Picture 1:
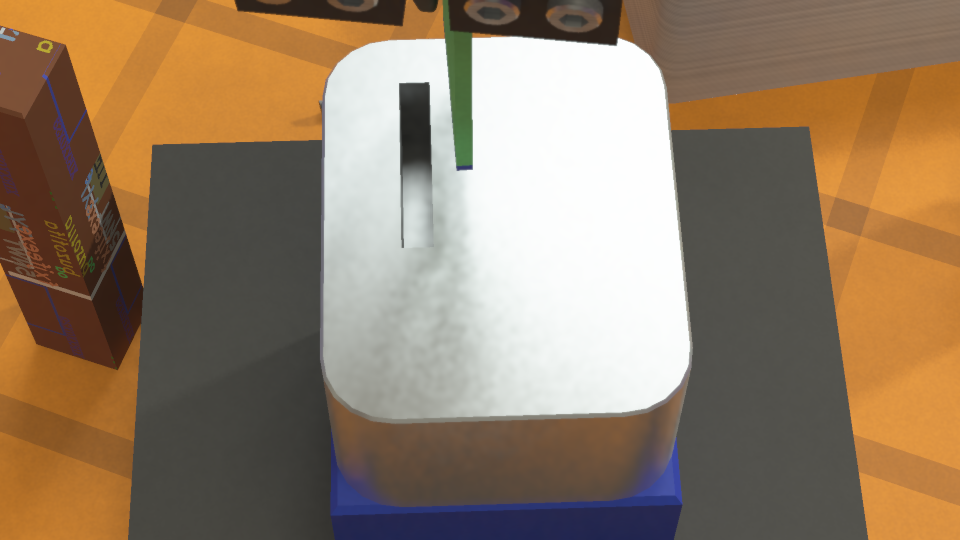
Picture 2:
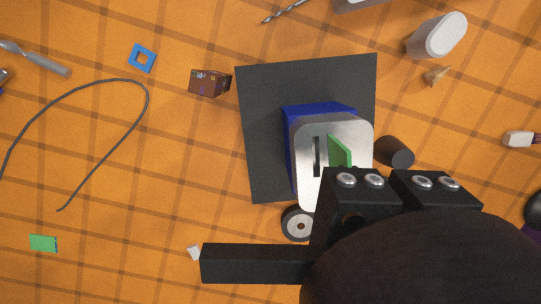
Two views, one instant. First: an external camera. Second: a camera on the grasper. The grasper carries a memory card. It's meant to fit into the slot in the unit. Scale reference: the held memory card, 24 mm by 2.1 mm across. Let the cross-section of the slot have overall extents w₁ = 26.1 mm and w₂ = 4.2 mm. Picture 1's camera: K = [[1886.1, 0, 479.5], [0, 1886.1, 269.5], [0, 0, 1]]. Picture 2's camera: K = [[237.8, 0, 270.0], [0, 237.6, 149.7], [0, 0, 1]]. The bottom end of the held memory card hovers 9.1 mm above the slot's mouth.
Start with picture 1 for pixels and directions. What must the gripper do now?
Turn the memory card 3° clockwise, as seen from its rear end. Shift the memory card 5.8 mm to the left and 4.7 mm nearer to the camera. Then slide it straight in.

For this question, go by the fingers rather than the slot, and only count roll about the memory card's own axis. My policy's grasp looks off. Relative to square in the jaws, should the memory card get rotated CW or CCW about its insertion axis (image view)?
CW

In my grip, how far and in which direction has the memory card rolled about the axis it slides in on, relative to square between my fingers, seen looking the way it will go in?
11° counterclockwise
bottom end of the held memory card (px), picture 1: (457, 93)
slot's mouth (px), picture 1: (415, 162)
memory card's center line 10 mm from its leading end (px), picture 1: (456, 48)
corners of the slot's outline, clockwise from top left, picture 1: (398, 82), (429, 82), (433, 247), (401, 248)
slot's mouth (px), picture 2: (316, 157)
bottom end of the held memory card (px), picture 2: (329, 154)
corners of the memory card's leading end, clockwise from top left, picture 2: (326, 133), (330, 132), (332, 173), (329, 173)
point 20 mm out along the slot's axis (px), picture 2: (324, 170)
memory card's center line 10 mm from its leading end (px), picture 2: (335, 160)
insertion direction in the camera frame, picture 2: [-0.03, -0.31, 0.95]
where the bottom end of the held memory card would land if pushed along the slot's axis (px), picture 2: (325, 149)
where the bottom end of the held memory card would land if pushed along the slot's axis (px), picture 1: (458, 132)
